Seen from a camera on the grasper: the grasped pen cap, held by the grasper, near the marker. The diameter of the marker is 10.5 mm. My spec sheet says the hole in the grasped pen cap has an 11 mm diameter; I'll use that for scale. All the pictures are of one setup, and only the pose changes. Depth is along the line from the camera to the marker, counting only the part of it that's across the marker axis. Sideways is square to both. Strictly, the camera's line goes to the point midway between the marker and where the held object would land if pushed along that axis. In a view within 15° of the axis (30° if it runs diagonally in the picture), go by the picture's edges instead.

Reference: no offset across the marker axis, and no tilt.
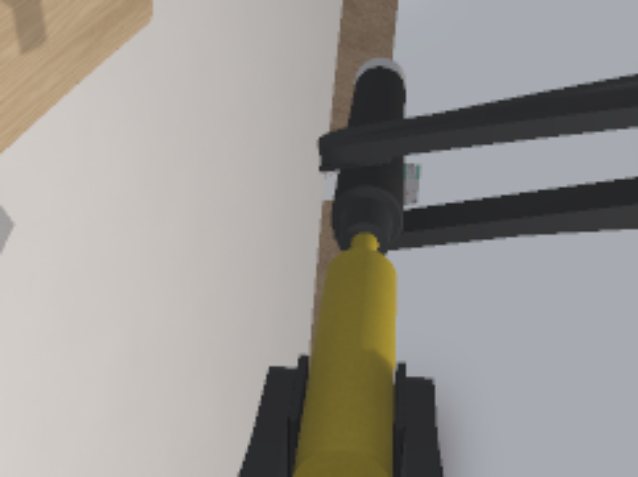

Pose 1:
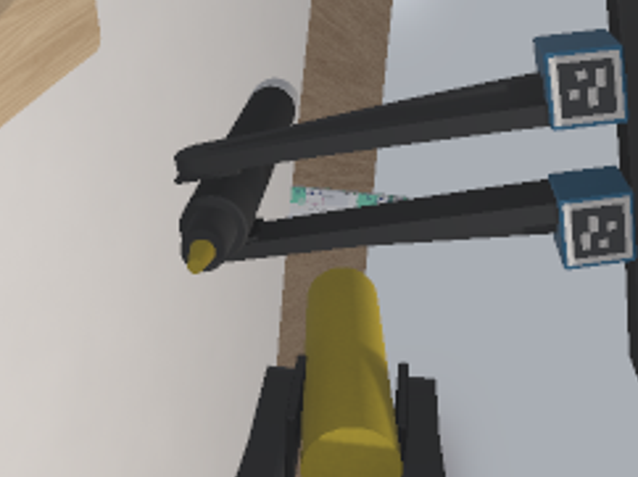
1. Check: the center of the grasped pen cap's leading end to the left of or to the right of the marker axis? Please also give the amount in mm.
Right, 28.4 mm
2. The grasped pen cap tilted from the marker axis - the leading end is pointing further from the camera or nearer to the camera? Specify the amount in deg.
Further, 6°
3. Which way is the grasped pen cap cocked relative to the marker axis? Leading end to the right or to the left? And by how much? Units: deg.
Left, 3°
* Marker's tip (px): (195, 266)
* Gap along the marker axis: 10.0 mm

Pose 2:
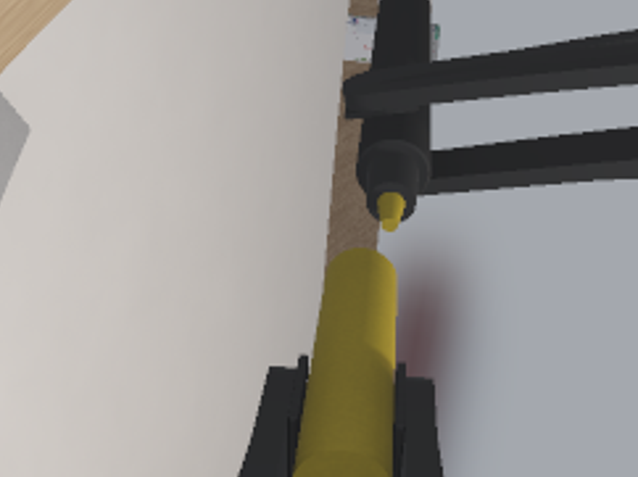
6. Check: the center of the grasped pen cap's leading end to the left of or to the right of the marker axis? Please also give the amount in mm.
Left, 4.3 mm
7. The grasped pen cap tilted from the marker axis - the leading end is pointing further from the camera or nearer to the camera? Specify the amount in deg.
Further, 9°
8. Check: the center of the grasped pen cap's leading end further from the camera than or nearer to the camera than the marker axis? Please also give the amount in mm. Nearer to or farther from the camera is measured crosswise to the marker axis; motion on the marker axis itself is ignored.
Further, 6.6 mm
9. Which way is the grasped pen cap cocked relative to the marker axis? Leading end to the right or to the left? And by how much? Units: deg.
0°
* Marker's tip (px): (389, 225)
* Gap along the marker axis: 8.3 mm

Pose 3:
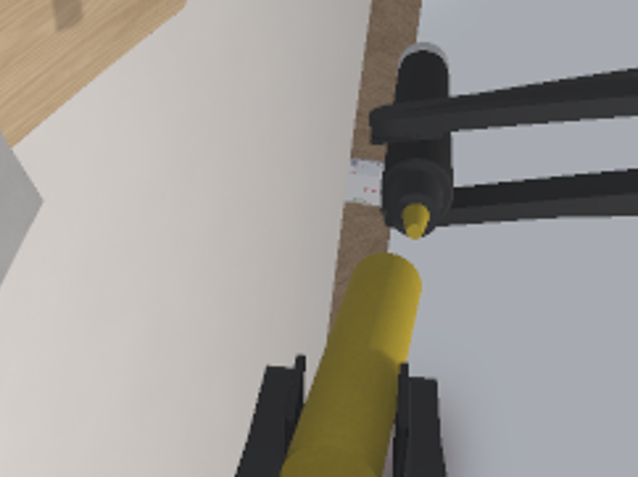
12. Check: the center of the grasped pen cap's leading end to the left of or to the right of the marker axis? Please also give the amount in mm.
Left, 4.4 mm
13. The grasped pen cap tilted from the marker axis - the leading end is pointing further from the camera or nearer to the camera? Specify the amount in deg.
Further, 1°
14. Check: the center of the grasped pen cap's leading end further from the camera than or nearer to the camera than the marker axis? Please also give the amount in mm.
Further, 6.3 mm
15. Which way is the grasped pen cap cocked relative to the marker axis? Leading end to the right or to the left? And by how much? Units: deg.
Right, 5°
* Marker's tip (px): (414, 231)
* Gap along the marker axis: 9.5 mm

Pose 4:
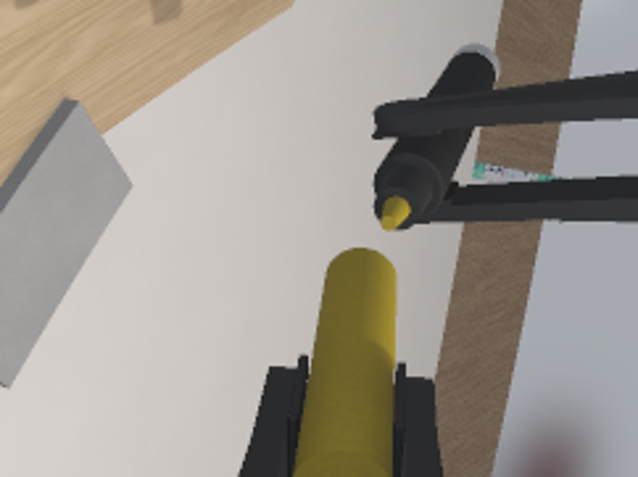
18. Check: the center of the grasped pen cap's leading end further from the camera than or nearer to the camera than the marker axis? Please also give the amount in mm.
Further, 5.6 mm
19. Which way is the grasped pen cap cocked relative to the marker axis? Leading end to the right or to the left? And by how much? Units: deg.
Left, 11°
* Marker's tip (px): (388, 223)
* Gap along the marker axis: 13.2 mm

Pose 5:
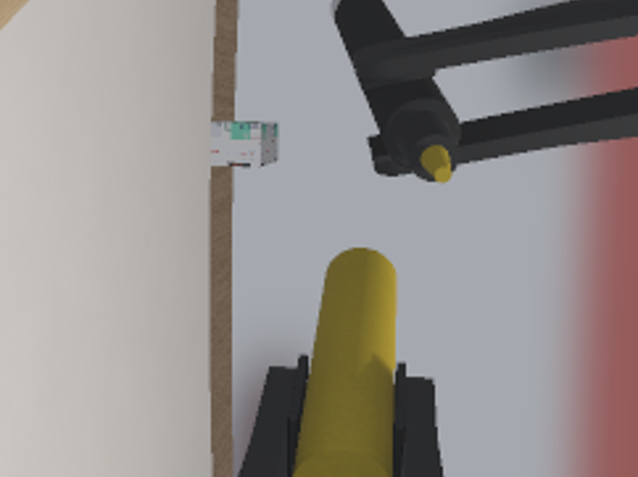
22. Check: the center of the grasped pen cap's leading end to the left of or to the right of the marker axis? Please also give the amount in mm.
Left, 20.1 mm
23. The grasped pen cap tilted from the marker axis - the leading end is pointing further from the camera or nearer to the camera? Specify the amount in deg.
Further, 6°
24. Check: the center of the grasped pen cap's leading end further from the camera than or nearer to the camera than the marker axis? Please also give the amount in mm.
Further, 12.7 mm
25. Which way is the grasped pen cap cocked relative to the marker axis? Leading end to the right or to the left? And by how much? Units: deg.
Right, 9°
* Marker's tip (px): (443, 175)
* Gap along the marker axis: 2.7 mm

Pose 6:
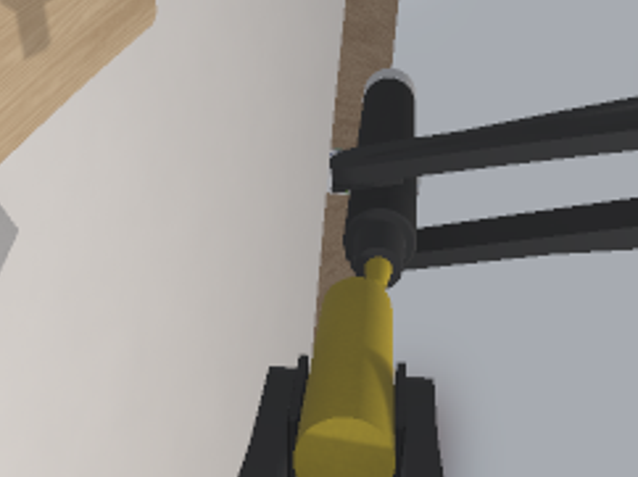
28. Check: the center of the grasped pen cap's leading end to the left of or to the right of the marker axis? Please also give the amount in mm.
Left, 3.4 mm
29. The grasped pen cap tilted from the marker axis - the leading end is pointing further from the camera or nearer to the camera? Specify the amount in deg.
Further, 11°
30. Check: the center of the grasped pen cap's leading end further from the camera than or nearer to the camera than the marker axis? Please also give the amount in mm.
Further, 2.8 mm
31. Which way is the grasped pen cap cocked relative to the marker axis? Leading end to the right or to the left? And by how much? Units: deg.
0°
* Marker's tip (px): (376, 287)
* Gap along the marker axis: 3.7 mm

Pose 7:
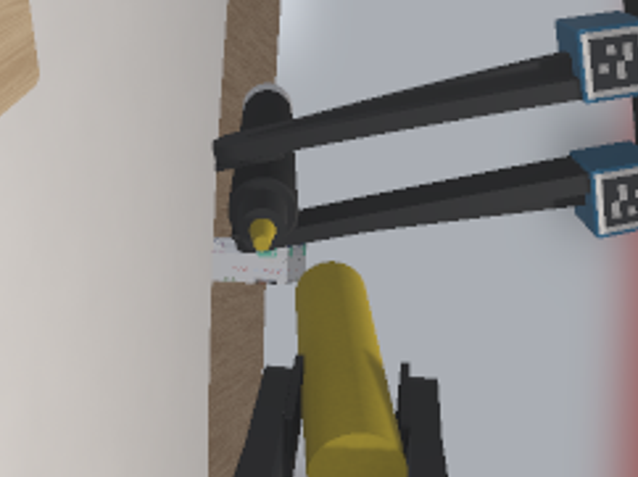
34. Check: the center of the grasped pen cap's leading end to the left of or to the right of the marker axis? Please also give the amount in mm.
Right, 12.3 mm
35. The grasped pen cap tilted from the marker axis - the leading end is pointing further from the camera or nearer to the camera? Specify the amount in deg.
0°
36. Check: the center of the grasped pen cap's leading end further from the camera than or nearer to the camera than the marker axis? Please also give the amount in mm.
Further, 5.3 mm
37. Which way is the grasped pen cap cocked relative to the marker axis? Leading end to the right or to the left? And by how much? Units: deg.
0°
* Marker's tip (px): (262, 243)
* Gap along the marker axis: 13.2 mm
